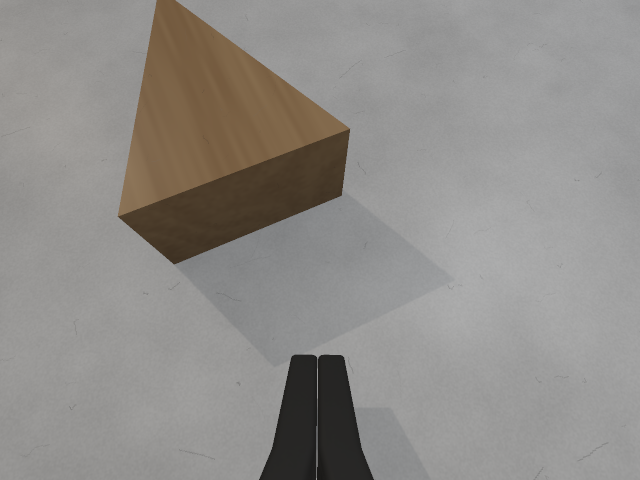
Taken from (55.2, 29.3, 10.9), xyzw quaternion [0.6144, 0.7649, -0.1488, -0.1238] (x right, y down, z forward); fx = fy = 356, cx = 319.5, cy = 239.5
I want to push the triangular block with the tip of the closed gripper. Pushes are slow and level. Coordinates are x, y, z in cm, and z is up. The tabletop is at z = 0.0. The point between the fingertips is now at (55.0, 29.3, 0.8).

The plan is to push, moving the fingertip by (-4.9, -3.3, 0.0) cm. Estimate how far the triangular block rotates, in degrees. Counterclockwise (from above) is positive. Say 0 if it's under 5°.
0
